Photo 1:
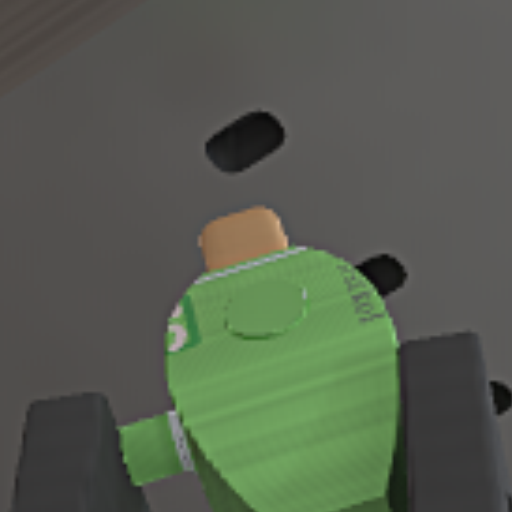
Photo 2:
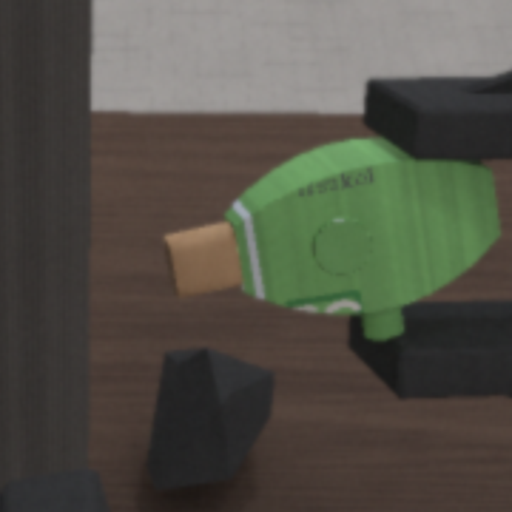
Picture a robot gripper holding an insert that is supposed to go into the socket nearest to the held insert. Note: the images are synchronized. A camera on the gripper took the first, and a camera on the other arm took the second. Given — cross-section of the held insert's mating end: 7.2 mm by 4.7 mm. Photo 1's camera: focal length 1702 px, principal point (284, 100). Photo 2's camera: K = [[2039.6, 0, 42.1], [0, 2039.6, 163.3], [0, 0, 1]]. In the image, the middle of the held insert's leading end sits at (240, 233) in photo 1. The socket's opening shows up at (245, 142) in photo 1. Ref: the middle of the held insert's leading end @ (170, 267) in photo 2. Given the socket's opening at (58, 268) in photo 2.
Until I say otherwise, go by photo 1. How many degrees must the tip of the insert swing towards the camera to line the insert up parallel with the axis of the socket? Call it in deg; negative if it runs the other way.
+2
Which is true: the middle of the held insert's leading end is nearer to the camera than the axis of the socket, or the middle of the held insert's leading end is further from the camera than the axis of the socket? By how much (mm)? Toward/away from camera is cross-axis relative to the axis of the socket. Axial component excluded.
further, 1 mm
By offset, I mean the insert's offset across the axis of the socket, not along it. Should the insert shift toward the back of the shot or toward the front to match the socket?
Toward the front
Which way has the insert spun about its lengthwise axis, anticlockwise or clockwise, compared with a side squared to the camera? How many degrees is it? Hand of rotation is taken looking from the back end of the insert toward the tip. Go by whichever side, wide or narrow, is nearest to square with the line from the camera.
clockwise, 1°
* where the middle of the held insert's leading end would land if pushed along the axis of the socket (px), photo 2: (59, 280)
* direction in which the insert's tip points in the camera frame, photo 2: [-0.97, 0.21, -0.09]
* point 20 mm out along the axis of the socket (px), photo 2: (233, 248)
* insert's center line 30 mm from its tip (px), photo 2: (425, 211)
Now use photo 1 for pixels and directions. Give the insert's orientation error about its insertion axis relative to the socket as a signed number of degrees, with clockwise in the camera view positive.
22°
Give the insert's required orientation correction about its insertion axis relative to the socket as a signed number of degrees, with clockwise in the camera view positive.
-22°
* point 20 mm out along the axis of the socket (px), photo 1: (263, 276)
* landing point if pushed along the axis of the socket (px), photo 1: (229, 151)
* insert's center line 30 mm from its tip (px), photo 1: (314, 464)
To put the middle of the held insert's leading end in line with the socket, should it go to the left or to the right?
right
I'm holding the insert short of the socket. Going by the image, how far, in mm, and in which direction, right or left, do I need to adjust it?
2 mm, right
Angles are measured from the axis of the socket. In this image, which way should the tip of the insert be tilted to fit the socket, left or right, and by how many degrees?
Right, 6 degrees
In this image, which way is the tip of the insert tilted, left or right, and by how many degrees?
Left, 6 degrees
